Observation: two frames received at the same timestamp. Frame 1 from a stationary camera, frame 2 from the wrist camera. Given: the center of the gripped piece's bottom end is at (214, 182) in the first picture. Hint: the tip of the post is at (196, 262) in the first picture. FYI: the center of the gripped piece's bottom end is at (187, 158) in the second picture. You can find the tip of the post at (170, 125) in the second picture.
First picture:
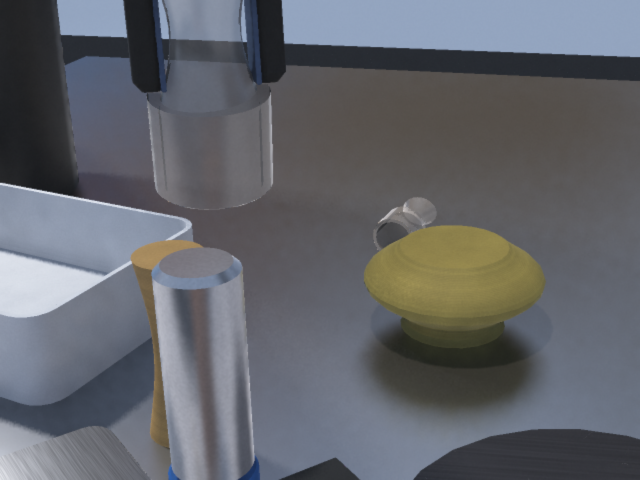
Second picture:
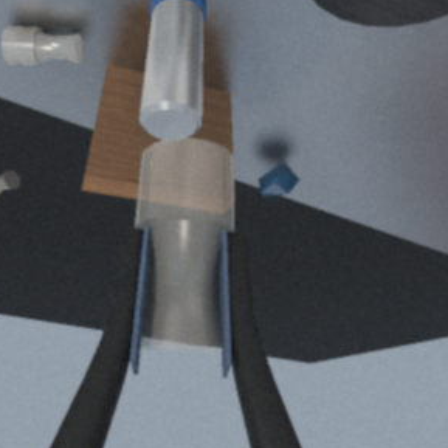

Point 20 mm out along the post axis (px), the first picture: (188, 170)
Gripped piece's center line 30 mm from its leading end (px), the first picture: (206, 42)
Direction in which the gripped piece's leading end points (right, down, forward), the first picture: [0.00, 0.86, 0.50]
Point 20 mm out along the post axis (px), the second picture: (166, 184)
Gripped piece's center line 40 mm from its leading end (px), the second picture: (181, 322)
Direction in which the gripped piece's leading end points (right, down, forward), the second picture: [0.03, -0.86, 0.50]
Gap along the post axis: 1.50 cm
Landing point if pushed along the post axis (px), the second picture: (189, 114)
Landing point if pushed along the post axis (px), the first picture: (219, 248)

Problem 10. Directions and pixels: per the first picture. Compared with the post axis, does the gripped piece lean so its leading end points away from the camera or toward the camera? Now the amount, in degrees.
Away, 7°

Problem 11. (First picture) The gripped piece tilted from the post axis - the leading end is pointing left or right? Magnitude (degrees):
Left, 1°

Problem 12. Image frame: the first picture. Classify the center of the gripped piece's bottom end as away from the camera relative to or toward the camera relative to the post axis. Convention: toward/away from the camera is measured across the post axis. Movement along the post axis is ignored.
Away

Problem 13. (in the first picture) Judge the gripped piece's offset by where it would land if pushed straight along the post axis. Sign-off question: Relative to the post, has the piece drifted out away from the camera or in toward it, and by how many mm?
Out away from the camera, 6.0 mm

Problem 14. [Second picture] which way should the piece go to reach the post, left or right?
left

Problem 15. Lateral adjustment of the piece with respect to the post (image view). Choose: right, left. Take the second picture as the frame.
Left

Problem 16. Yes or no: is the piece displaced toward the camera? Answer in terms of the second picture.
Yes
